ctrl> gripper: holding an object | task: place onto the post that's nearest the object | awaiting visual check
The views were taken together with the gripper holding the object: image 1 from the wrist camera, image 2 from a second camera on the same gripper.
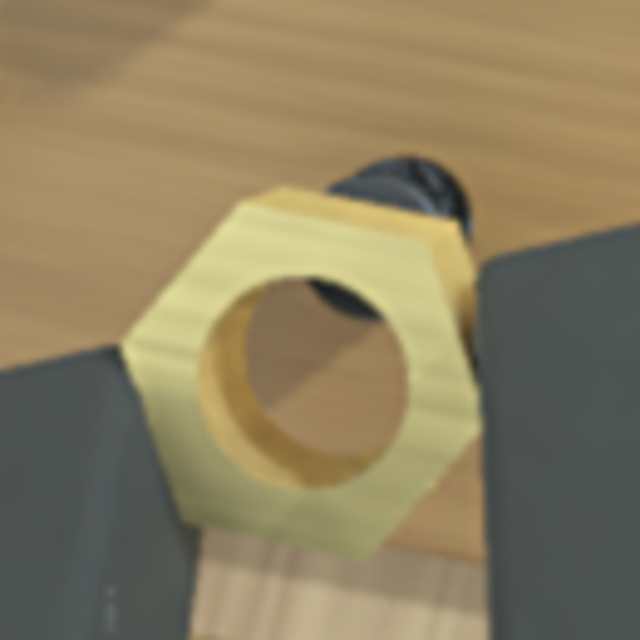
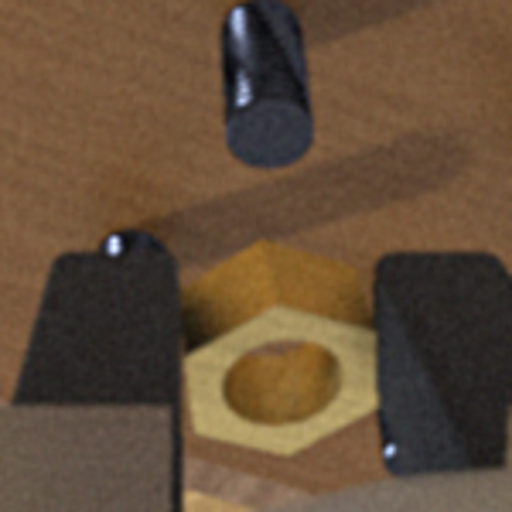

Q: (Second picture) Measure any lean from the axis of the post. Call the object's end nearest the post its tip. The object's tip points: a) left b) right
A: a

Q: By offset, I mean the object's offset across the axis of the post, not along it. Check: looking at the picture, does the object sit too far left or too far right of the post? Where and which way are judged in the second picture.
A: Too far left

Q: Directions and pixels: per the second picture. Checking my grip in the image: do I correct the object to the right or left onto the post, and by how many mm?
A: Right, 2 mm

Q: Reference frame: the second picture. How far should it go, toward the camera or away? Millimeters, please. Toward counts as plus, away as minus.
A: -4 mm
